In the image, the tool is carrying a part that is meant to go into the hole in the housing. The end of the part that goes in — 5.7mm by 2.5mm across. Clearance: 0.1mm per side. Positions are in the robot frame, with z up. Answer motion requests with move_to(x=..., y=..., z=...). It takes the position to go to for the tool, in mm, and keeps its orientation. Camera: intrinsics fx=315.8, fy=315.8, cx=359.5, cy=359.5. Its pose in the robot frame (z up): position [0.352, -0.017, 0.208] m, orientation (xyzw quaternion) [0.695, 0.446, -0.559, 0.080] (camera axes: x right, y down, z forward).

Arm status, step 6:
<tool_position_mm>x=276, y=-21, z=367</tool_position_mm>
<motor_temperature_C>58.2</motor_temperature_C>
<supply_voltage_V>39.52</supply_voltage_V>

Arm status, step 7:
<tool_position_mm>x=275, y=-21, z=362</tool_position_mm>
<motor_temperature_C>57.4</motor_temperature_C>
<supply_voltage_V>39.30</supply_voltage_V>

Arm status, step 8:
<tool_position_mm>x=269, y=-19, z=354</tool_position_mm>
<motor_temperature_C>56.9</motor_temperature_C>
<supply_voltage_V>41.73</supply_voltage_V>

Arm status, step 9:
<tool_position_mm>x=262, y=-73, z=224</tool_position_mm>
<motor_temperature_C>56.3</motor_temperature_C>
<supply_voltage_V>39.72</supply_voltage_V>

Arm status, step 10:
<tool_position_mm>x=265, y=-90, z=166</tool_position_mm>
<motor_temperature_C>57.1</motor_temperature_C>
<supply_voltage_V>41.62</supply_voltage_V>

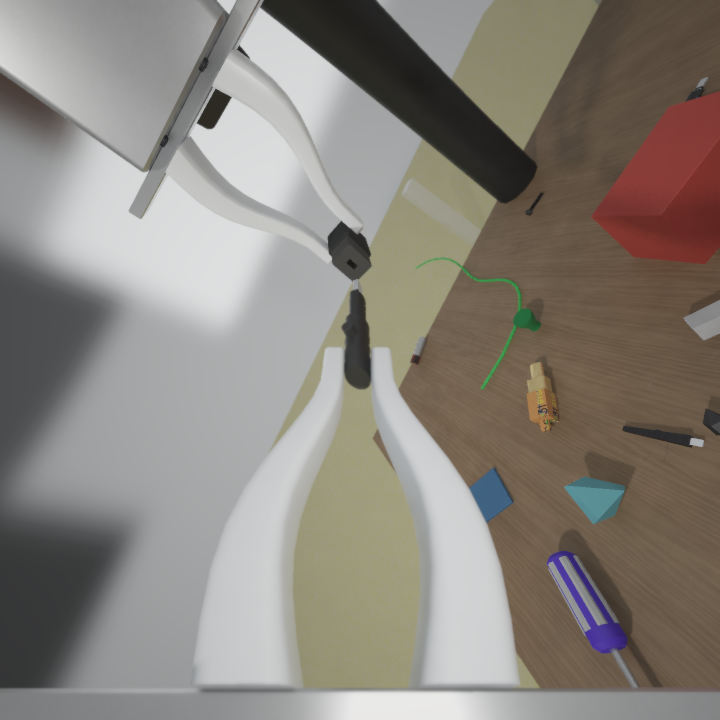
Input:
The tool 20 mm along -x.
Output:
move_to(x=245, y=-90, z=166)
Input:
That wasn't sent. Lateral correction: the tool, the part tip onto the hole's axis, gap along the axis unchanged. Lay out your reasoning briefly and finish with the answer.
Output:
Now at x=265, y=-90, z=166
Move by x=0, y=0, z=1
x: 265 + 0 = 265
y: -90 + 0 = -90
z: 166 + 1 = 167
=> move_to(x=265, y=-90, z=167)
